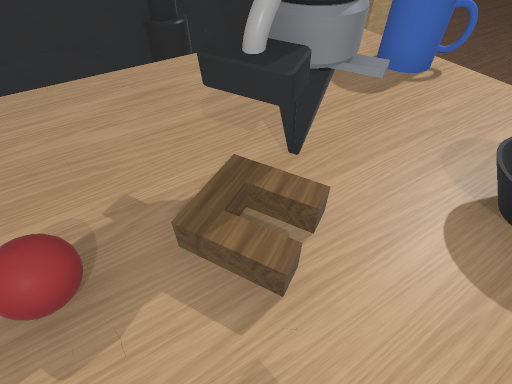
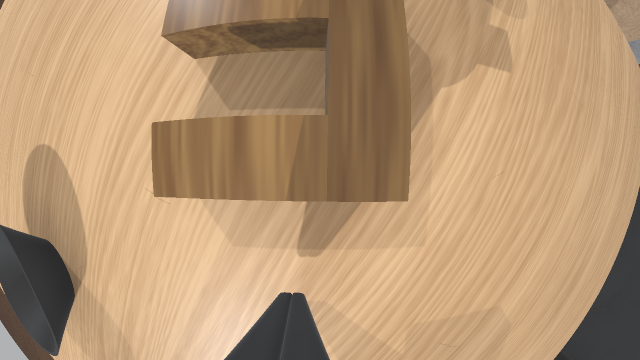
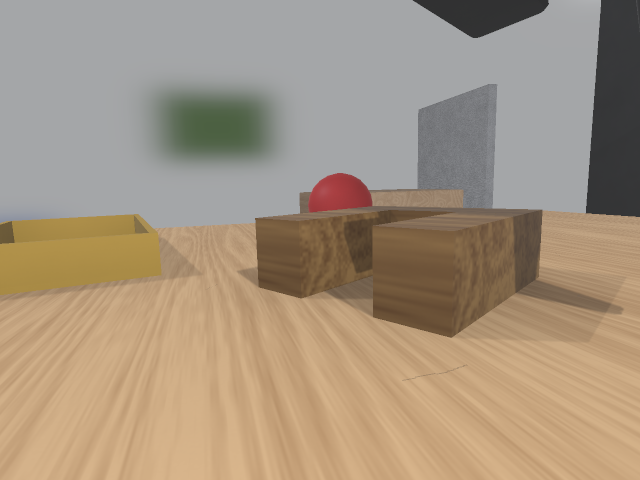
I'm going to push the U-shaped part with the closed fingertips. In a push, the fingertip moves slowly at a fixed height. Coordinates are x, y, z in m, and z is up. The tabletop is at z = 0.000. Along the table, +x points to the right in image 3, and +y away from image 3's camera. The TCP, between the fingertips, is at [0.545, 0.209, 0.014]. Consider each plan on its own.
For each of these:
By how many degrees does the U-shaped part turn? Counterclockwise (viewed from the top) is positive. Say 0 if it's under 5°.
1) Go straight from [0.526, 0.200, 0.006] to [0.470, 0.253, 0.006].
-14
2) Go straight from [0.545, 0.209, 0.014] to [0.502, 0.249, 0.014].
0
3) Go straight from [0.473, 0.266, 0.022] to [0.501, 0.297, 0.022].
0
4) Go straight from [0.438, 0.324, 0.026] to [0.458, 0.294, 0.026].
0
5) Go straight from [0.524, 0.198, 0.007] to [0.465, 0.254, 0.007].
-19
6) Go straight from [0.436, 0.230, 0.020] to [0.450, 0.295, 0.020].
-32
